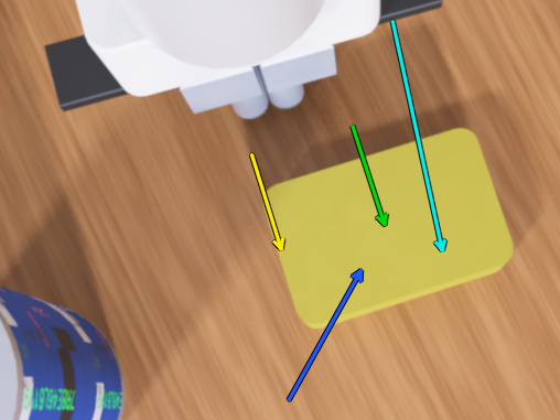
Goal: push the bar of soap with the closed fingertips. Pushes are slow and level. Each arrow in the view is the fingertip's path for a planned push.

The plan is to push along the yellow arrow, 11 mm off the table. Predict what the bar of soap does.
It slides, and turns counterclockwise by about 25° (seen from above).
